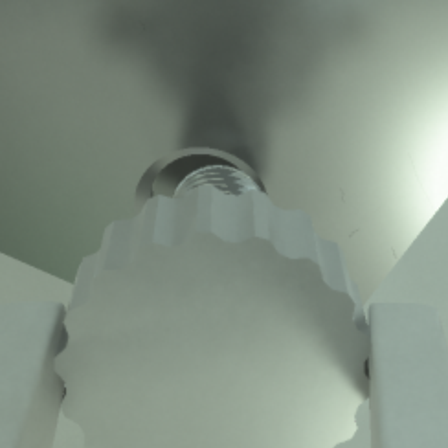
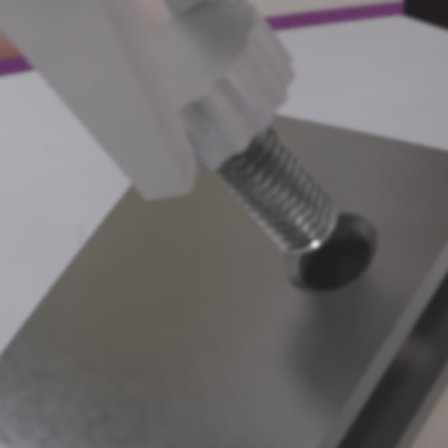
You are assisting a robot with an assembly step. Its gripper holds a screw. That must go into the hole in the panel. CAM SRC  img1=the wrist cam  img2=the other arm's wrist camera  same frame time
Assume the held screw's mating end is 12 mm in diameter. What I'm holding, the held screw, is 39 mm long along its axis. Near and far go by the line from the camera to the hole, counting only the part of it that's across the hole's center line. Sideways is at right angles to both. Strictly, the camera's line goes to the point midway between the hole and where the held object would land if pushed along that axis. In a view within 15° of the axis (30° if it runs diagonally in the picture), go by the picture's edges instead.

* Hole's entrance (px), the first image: [201, 207]
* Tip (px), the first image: [218, 208]
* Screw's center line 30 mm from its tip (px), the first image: [216, 327]
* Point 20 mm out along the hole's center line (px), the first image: [192, 300]
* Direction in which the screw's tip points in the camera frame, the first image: [-0.07, -0.47, 0.88]
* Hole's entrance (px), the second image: [330, 252]
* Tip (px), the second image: [308, 228]
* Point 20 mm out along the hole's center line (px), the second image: [284, 173]
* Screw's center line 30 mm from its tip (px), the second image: [208, 105]
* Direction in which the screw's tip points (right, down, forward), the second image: [0.49, 0.57, 0.66]
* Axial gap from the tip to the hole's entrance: 4.3 mm
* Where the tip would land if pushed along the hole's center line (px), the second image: [317, 243]
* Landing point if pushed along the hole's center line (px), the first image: [219, 190]

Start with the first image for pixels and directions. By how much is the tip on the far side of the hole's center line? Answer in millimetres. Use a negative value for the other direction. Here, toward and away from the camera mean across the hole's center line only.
-2.7

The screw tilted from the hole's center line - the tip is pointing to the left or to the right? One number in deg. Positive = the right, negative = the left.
-1

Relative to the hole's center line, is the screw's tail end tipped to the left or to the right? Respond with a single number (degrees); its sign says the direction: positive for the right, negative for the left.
1

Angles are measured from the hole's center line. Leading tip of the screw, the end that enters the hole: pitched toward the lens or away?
Away

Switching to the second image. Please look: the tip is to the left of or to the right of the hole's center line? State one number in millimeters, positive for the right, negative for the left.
-1.1

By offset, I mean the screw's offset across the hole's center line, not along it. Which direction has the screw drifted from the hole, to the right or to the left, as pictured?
It has drifted to the left.
